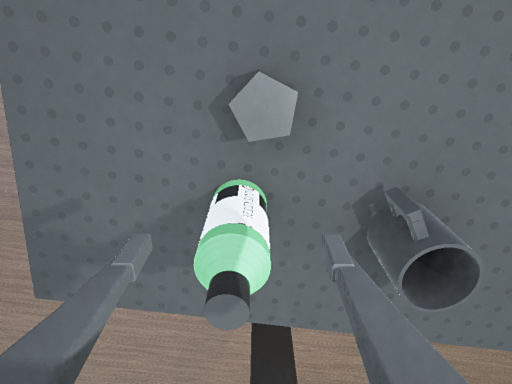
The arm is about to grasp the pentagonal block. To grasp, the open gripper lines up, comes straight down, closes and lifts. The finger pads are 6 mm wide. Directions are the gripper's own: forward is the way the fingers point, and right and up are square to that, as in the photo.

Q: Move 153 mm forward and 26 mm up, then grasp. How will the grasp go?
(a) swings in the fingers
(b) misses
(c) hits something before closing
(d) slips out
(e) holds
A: e
